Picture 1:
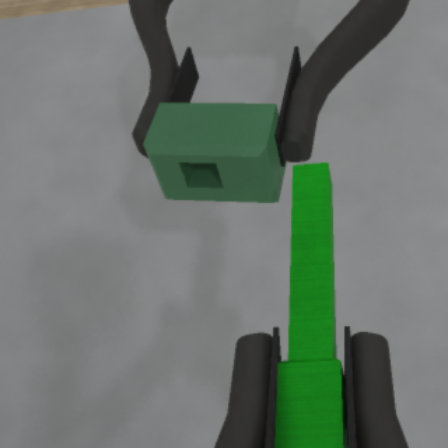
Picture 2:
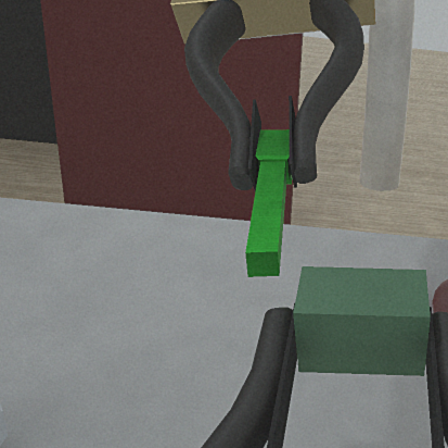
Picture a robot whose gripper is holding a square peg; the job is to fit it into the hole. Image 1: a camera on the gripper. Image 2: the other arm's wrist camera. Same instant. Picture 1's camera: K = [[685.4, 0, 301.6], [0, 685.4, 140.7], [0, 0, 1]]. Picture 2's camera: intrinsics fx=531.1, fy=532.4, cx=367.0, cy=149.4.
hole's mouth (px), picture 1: (201, 176)
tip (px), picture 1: (312, 174)
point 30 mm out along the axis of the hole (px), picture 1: (171, 273)
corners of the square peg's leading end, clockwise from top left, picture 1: (292, 165), (328, 162), (332, 184), (297, 187)
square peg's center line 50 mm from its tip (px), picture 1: (313, 373)
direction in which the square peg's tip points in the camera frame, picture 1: [0.01, -0.75, 0.66]
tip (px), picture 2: (262, 264)
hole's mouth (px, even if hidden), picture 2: (372, 289)
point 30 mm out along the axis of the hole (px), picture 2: (374, 220)
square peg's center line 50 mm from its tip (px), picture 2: (273, 170)
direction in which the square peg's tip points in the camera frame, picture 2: [0.09, 0.48, -0.87]
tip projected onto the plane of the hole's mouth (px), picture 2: (260, 272)
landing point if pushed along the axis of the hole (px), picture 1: (314, 165)
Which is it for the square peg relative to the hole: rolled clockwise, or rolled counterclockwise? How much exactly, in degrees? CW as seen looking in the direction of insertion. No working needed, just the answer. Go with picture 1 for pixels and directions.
counterclockwise, 1 degree
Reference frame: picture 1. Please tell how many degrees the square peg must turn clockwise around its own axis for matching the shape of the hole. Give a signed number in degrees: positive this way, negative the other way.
+1
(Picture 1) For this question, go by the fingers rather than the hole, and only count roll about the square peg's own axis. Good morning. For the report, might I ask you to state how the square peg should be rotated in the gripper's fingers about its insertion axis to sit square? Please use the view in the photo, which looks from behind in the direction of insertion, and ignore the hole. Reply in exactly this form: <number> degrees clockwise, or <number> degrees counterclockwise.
6 degrees clockwise
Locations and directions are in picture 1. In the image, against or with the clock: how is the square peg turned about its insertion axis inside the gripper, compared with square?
against the clock
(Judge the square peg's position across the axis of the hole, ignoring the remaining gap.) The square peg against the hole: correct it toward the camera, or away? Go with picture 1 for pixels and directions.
away
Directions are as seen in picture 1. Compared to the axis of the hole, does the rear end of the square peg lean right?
yes
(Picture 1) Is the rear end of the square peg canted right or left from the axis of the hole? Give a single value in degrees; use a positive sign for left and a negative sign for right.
-7
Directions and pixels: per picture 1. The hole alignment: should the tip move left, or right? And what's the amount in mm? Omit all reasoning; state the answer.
left, 27.2 mm
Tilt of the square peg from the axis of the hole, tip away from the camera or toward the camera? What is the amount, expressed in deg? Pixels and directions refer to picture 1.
0 degrees
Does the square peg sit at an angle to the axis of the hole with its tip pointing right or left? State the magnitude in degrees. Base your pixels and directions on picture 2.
right, 6 degrees
